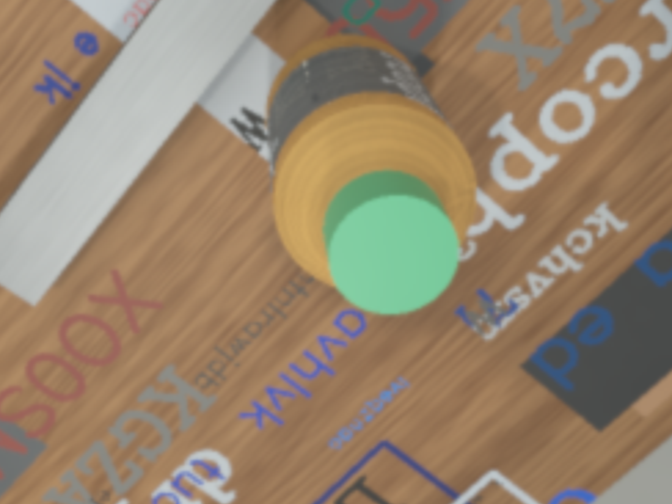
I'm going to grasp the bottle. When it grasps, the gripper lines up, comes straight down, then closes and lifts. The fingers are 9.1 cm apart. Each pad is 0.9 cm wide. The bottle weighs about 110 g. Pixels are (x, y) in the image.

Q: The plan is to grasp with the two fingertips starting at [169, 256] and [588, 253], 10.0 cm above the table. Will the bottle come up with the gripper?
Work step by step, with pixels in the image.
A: Way in: clear.
The fingers overlap it by 0.3 cm from their tips.
Width at the pads: 2.7 cm
Once gripped, the pads press on it head-on.
Weight: about 110 g
Center of mass: [362, 162], 0.1 cm horizontally from the middle of where it's gripped
The pads can hold that.
Answer: Yes
